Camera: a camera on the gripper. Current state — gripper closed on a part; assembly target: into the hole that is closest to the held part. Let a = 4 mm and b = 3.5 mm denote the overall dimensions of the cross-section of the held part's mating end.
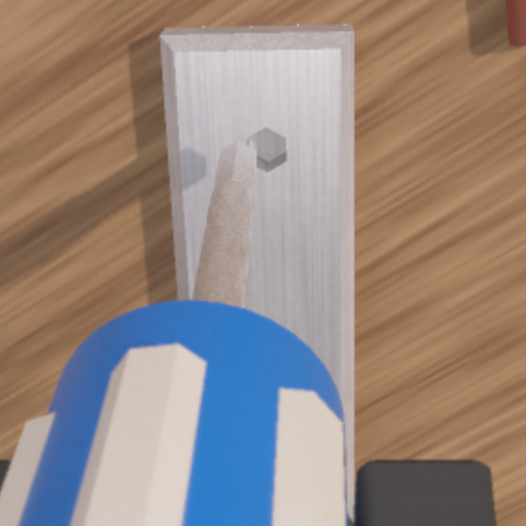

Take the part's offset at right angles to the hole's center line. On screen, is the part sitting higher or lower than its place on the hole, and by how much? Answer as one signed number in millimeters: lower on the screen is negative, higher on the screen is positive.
+0.7 mm

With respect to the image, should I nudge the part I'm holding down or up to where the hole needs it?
down

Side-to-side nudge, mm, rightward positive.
2.5 mm

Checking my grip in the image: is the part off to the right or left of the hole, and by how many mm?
Left, 2.5 mm

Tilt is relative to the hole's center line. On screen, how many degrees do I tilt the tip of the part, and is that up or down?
9°, down

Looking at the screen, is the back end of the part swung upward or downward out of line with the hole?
downward
